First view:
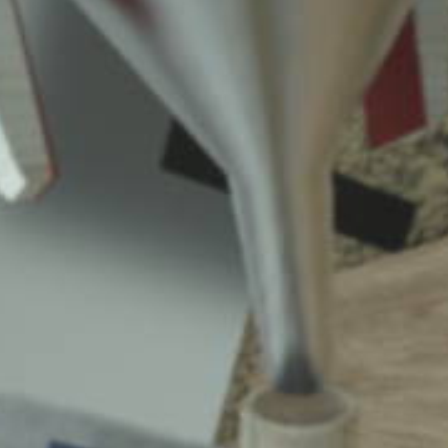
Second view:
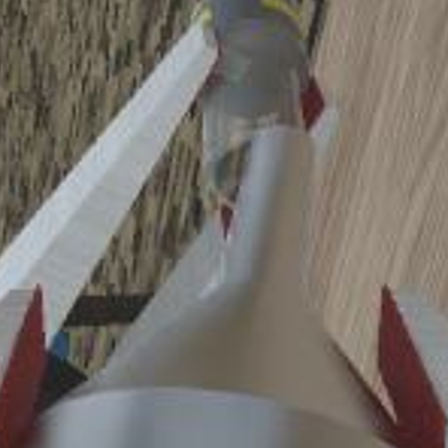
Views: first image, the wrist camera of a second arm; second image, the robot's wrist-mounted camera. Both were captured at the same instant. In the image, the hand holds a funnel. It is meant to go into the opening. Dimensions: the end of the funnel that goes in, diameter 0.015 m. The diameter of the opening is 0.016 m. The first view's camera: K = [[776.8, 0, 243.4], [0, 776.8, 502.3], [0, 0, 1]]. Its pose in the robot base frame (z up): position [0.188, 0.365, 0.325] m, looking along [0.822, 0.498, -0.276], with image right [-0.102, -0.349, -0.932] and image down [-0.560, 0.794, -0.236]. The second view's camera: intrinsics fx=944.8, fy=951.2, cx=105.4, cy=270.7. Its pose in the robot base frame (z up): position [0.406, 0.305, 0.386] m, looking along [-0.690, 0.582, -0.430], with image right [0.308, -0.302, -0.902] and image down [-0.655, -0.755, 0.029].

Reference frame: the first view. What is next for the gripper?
Tilt the funnel's tail end 5.9° right and 8.7° to the far side, pivoting on its tip. Move the funnel 7.9 mm to the near side. Then guide it straight in.

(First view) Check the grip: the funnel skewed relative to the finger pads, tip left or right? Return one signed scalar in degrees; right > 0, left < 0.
9.6

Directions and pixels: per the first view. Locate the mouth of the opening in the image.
(300, 403)

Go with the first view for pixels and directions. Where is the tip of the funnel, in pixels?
(302, 376)

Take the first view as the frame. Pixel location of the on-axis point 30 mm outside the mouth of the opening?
(302, 219)

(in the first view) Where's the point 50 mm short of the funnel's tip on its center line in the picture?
(267, 61)

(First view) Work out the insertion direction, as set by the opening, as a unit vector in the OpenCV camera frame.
[0.03, 0.82, 0.57]

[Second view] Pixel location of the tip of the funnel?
(283, 150)

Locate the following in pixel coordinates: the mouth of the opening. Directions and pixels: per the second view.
(256, 174)

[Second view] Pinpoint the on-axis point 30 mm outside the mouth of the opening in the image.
(265, 290)

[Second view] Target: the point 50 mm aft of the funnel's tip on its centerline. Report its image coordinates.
(247, 376)

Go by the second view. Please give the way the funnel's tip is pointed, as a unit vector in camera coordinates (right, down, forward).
[0.22, -0.75, 0.62]

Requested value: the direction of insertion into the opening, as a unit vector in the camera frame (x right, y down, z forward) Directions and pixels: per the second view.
[0.06, -0.71, 0.70]

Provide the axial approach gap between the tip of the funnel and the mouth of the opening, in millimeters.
1.2 mm

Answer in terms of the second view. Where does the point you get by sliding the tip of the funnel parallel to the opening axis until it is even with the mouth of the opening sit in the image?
(282, 146)

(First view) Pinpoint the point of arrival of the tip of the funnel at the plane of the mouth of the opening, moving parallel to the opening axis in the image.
(302, 382)

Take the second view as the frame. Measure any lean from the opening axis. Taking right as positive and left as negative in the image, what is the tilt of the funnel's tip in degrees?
10.0°

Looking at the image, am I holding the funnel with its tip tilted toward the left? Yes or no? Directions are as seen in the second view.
No

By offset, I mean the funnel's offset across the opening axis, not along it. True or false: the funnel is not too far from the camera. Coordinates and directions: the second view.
True

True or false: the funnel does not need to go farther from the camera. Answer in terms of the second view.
False

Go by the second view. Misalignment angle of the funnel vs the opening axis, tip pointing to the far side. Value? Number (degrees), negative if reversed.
-3.1

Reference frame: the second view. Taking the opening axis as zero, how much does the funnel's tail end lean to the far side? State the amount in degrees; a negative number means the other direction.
3.1
